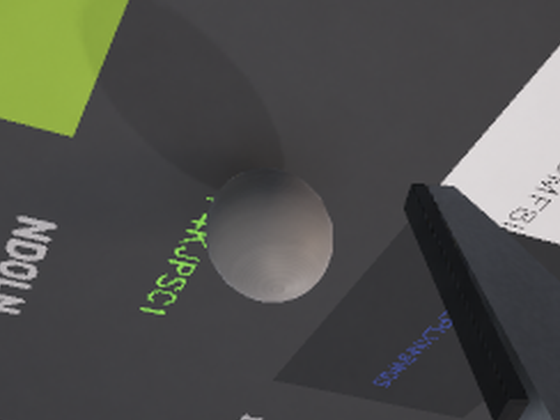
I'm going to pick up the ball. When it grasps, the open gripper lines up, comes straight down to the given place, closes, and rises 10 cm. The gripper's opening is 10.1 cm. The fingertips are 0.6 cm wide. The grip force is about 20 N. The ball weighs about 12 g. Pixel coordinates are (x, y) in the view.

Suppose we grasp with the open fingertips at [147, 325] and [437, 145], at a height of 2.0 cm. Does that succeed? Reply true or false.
true
